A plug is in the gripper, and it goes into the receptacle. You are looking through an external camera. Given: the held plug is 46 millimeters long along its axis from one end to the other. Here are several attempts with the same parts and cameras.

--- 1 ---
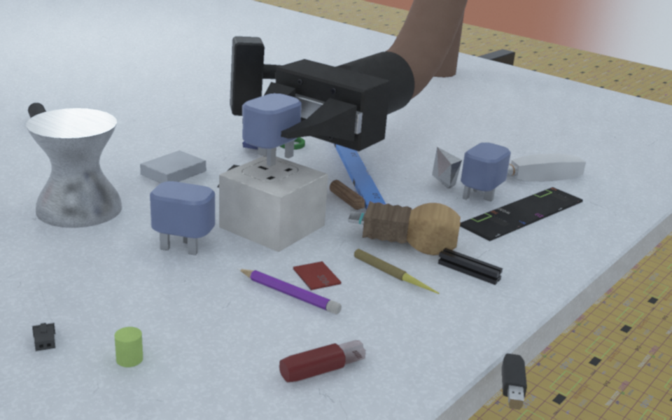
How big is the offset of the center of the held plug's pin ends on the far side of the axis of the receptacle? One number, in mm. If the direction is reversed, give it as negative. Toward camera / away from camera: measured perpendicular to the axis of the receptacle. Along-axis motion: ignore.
0.0

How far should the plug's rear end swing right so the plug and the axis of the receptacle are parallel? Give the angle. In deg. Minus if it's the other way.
0

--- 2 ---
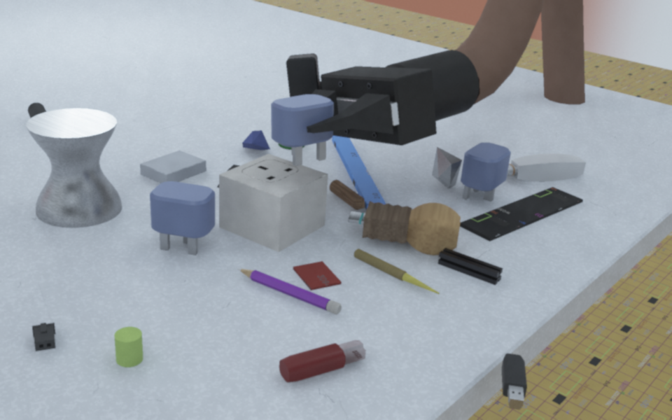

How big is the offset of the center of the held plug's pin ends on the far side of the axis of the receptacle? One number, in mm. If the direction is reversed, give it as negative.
-13.3

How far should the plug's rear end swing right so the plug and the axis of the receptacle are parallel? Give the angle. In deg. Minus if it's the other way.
+3

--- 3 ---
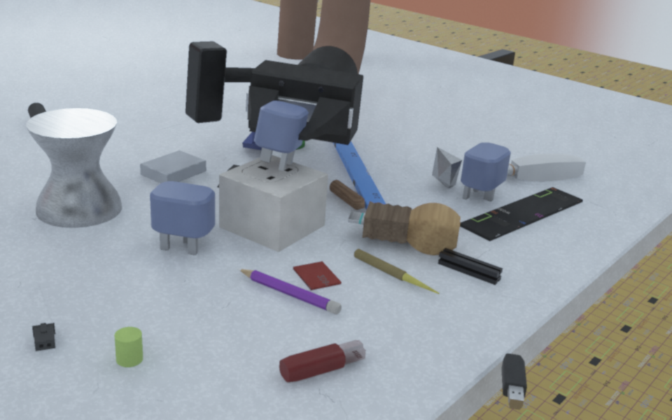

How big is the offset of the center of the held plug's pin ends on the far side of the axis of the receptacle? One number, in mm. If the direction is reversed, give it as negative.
+2.0

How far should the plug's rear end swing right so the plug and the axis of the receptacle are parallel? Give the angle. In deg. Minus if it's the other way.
-9

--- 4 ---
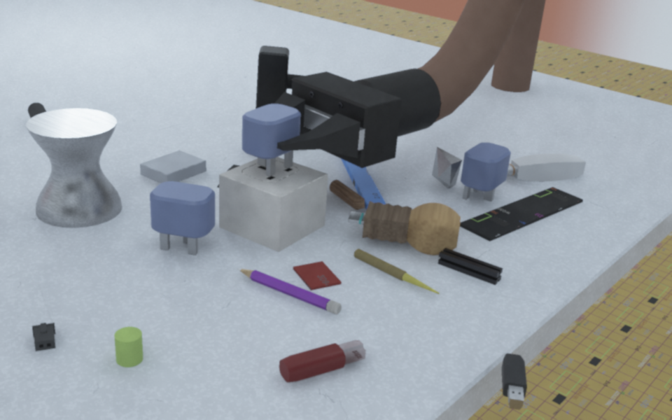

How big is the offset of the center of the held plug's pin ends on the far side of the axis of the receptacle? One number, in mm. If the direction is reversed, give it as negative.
+0.2

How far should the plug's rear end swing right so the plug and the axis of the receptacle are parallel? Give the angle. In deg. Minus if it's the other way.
0

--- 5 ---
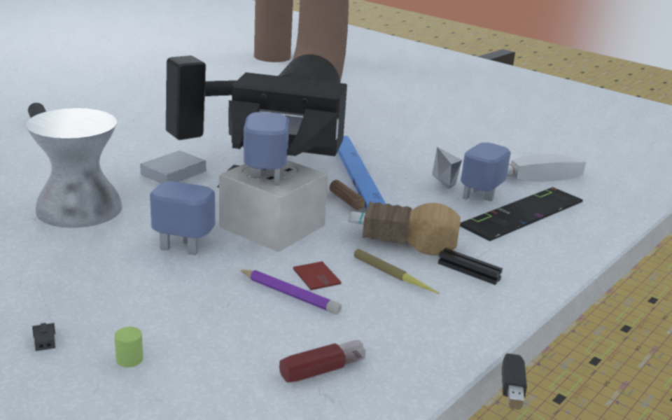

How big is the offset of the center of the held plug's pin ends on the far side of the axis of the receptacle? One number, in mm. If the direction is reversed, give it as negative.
-14.7

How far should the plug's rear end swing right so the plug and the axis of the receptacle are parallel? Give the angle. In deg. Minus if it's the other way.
0
